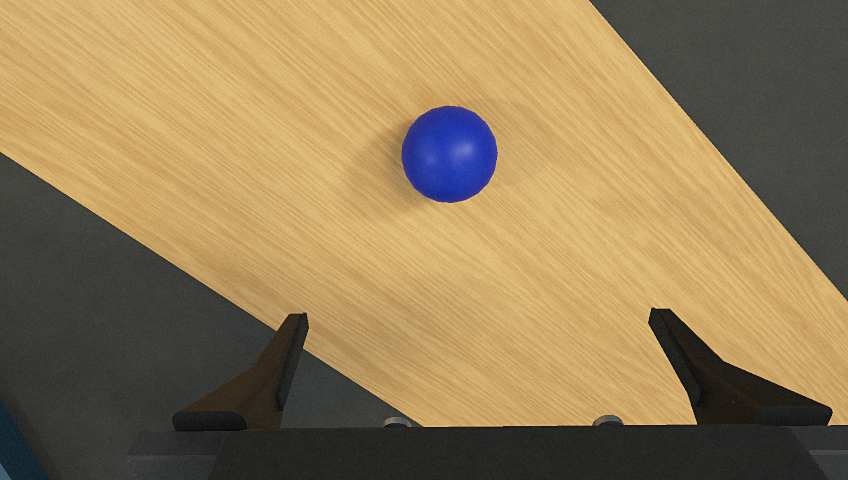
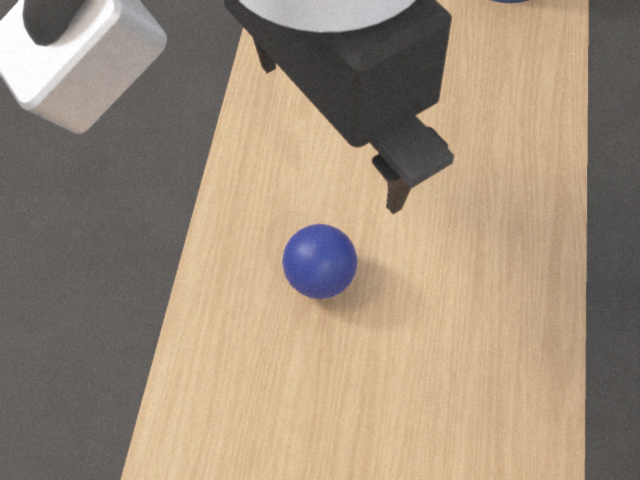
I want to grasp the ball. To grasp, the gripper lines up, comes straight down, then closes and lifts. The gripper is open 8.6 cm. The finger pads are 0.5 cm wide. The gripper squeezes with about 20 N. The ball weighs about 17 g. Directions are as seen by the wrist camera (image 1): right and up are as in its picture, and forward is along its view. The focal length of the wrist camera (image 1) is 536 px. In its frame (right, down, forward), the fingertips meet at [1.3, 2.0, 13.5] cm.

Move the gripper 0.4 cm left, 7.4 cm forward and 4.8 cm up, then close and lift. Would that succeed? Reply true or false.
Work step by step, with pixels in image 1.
Open fingertips: [339, 169] and [559, 164]
Their height above the table: 2.2 cm
Way in: clear.
The fingers overlap it by 1.5 cm from their tips.
Width at the pads: 3.6 cm
Once gripped, the pads press on it about 15° from head-on.
Weight: about 17 g
Center of mass: [449, 155], 0.3 cm horizontally from the middle of where it's gripped
The pads can hold that.
Answer: true
